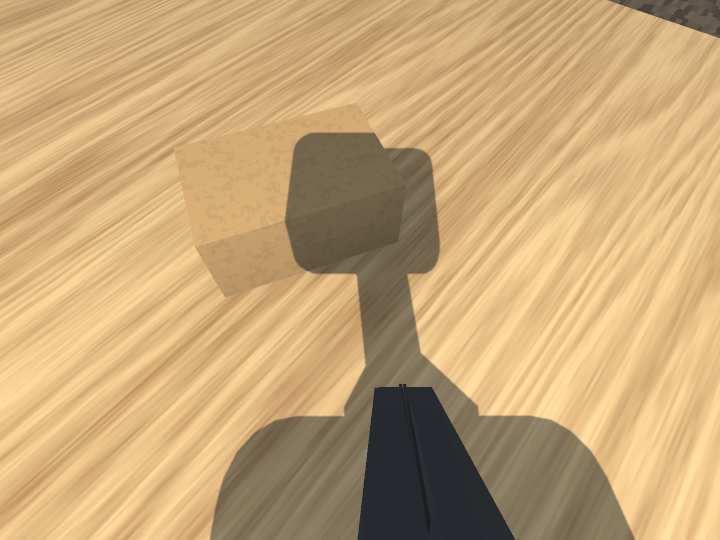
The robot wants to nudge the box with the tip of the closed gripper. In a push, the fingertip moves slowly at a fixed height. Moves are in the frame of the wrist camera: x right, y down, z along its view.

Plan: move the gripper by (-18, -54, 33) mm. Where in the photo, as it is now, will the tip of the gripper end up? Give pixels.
(335, 205)

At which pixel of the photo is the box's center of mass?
(292, 197)

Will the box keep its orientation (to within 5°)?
No

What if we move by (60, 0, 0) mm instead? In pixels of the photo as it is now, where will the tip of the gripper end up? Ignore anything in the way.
(655, 411)

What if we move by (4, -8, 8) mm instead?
(412, 369)
